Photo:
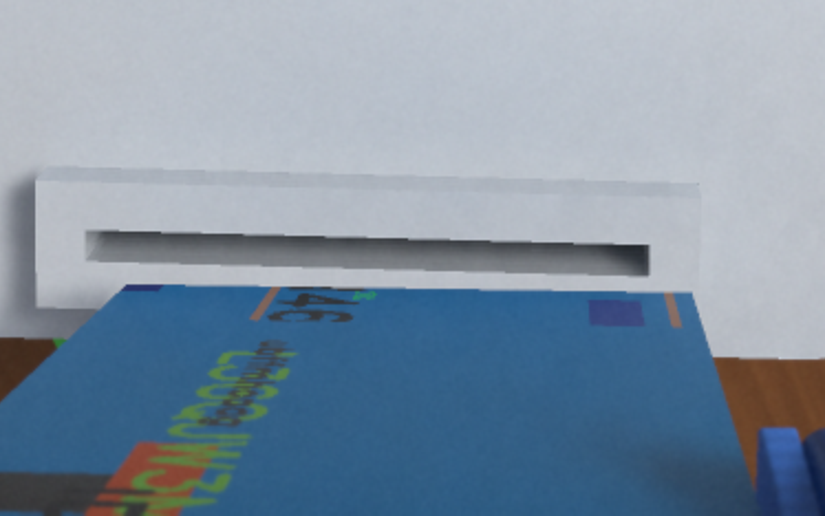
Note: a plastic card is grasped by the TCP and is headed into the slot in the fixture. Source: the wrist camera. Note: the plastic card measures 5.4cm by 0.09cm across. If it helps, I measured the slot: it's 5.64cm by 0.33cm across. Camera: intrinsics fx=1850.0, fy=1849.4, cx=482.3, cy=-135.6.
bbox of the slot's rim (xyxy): [84, 230, 650, 276]
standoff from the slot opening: 8 mm
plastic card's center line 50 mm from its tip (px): (347, 456)
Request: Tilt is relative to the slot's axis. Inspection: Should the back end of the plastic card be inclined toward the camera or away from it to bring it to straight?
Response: The back end should be inclined 7.6° away from the camera.
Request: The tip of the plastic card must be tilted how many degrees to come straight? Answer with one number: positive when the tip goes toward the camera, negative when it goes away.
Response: +7.6°
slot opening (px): (366, 253)
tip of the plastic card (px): (407, 292)
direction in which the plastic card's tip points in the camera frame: [0.04, 0.01, 1.00]
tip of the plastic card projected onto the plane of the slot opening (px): (412, 263)
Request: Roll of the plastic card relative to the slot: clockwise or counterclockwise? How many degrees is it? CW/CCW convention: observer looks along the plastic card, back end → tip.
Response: counterclockwise, 1.1°
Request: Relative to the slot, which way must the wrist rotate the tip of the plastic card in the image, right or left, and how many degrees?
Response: Left, 2.8 degrees
